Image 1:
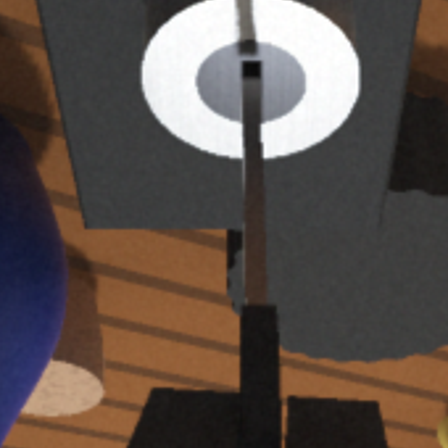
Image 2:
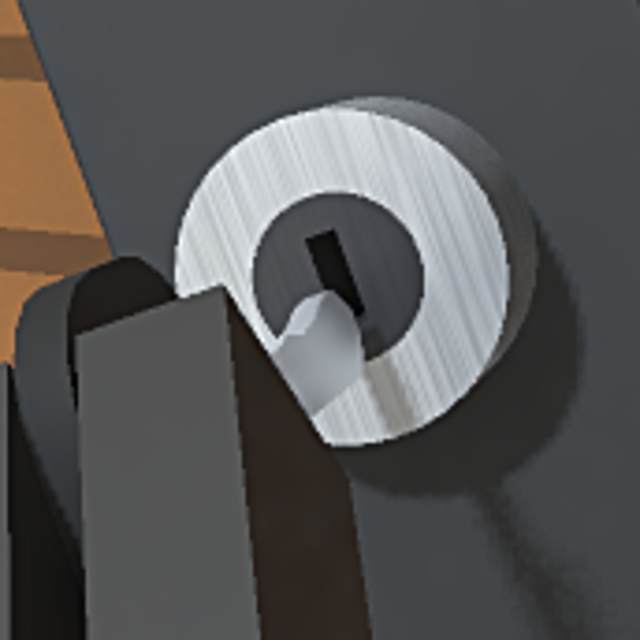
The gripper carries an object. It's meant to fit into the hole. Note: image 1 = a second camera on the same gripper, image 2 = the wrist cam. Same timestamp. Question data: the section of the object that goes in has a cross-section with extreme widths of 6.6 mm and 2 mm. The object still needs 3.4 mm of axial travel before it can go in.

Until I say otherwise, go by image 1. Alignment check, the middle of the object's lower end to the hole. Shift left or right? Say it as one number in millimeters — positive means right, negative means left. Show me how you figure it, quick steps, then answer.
Tip at (250, 84), hole at (251, 84)
Gap along the axis ≈ 3.4 mm
Pushed straight in, it lands at (250, 61)
Its miss has a component of 1.0 px left
Scale that way ≈ 9.05 px/mm
Offset = 1.0 / 9.05 = 0.1 mm
Answer: 0.1
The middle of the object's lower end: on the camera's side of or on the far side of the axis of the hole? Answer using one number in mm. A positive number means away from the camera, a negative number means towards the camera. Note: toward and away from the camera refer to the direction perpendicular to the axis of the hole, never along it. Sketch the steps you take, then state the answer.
Image 1: tip at (250, 84), hole at (251, 84)
Image 2: tip at (343, 328), hole at (336, 279)
Let g be the gap along the axis, d the offset away from image 1's camera, and s the offset to the right in image 1
s ≈ -0.1 mm
In image 1 it looks 0.1 mm out along the axis: 0.7 g + 0.72 d = 0.1
In image 2 it looks 3.2 mm across the axis (down is positive): -0.99 d - 0.16 s = 3.2
Solving: g = 3.5 mm, d = -3.2 mm
Answer: -3.2
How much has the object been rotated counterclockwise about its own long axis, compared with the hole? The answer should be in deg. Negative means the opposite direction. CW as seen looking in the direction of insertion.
-1
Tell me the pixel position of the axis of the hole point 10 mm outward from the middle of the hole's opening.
(253, 151)
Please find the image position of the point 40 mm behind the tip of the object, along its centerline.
(258, 410)
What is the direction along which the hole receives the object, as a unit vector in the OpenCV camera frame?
[-0.05, -0.88, 0.48]
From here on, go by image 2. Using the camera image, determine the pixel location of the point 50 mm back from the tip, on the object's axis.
(103, 496)
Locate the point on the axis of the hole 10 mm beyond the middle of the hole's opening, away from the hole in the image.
(301, 300)
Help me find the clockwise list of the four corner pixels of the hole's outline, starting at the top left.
(304, 239), (335, 227), (369, 319), (338, 330)
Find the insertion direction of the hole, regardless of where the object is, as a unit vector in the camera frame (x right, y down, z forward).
[0.39, -0.18, 0.90]
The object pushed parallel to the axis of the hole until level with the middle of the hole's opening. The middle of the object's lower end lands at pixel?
(354, 320)
